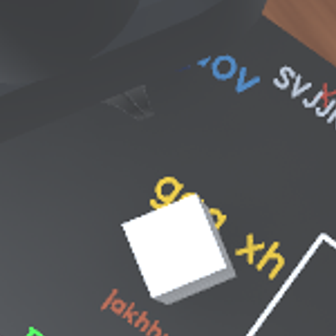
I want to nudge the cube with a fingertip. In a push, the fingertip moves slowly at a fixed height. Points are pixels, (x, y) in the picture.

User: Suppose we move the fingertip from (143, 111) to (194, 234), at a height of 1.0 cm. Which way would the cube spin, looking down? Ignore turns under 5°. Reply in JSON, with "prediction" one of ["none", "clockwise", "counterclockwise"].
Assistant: {"prediction": "clockwise"}
